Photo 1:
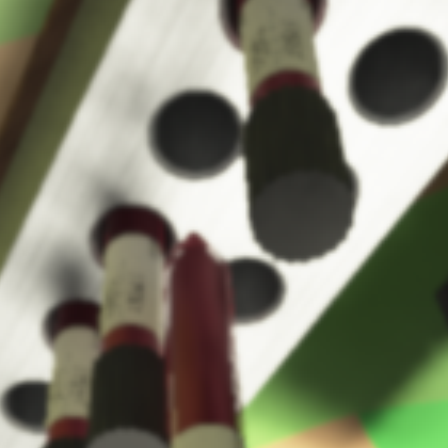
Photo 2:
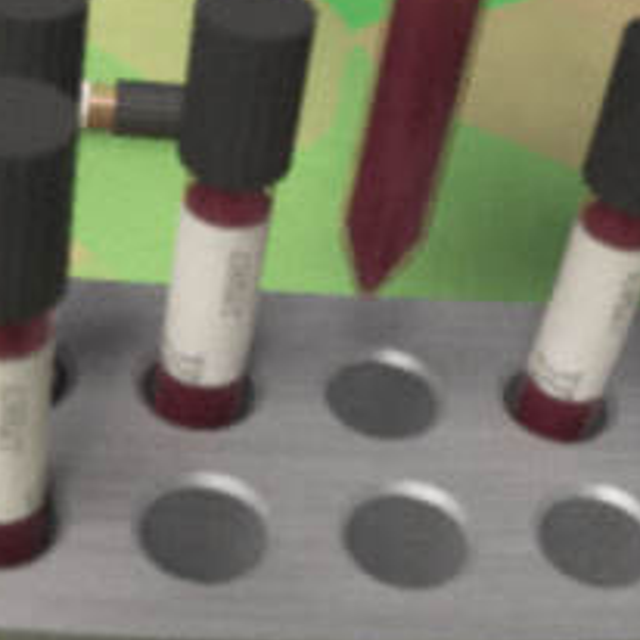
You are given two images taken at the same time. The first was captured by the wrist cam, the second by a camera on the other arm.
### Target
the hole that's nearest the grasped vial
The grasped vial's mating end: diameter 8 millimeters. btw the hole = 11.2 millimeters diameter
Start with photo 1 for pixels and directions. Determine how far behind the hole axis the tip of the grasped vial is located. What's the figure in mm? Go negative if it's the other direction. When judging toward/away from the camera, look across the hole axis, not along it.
5.0
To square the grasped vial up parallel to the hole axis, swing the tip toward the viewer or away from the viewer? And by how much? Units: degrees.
0°
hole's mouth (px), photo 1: (196, 136)
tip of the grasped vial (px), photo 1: (193, 236)
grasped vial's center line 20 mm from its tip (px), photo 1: (201, 344)
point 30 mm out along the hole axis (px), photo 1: (202, 285)
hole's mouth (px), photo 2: (384, 393)
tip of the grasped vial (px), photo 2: (365, 294)
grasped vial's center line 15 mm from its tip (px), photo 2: (399, 160)
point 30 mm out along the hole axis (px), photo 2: (448, 140)
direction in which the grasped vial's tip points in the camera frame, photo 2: [-0.11, 0.84, 0.54]
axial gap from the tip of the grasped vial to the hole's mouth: 14.1 mm
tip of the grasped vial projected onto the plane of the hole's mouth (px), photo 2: (338, 404)
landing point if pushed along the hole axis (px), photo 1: (191, 172)
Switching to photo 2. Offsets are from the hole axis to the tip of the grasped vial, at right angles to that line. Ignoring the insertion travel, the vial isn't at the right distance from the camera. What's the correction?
Move it farther from the camera.
